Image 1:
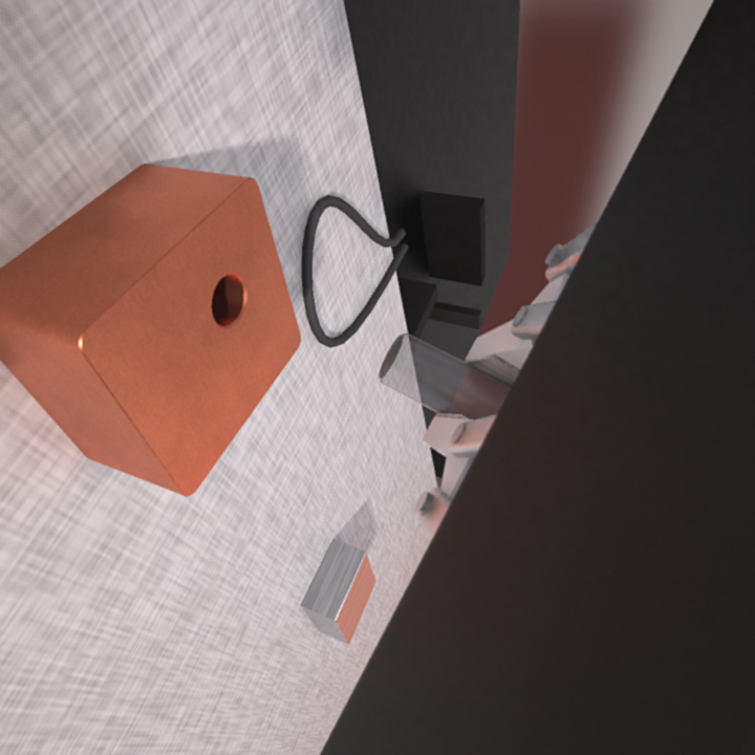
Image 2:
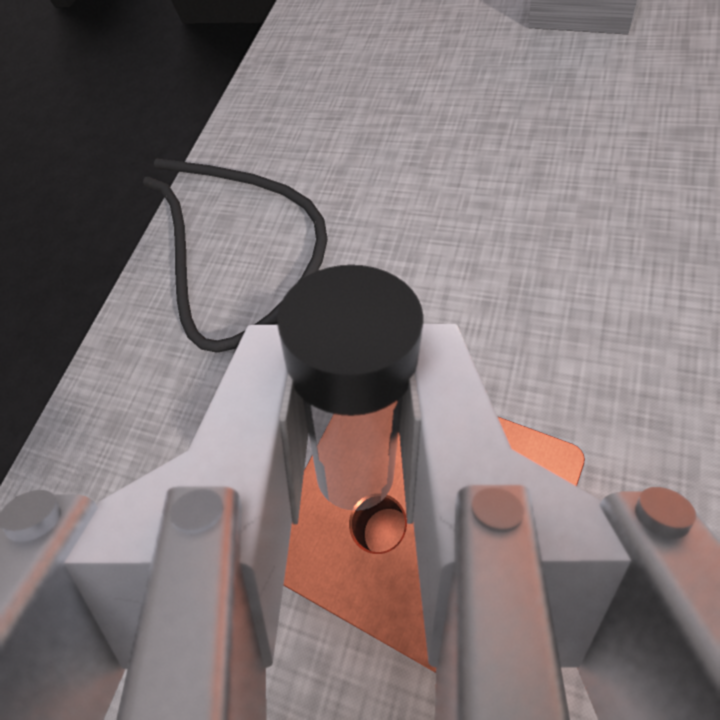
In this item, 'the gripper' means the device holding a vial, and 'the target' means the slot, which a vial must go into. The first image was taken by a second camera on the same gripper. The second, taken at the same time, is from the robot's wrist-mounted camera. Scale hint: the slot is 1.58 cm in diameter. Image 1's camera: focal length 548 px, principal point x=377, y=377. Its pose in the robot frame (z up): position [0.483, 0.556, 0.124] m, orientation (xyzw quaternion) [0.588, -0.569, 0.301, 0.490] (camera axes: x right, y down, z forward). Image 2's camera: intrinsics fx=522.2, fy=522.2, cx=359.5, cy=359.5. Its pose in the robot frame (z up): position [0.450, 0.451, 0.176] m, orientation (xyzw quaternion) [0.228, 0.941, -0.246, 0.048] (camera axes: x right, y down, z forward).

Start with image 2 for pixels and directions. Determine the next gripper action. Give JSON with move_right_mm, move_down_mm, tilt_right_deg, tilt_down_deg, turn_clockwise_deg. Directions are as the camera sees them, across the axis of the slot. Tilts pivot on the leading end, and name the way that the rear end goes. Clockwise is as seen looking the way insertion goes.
{"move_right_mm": -5.2, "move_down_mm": 0.1, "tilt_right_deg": -11, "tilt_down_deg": 10, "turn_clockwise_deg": 0}
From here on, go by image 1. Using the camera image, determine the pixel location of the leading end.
x=391, y=356
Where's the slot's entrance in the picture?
x=230, y=301
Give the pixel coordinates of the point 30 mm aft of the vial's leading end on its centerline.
x=492, y=408
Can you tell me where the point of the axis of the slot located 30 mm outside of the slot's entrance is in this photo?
x=315, y=320
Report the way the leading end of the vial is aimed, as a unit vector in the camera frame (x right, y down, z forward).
[-0.87, -0.45, 0.20]
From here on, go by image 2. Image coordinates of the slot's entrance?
x=377, y=523
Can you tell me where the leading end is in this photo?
x=355, y=474
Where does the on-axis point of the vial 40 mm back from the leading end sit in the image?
x=351, y=350
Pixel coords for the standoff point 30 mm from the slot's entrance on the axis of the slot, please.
x=356, y=502
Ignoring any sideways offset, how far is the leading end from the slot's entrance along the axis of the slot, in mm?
55.2 mm
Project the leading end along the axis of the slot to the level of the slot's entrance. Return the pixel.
x=395, y=522
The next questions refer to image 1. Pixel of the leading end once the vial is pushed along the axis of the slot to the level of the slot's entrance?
x=223, y=316
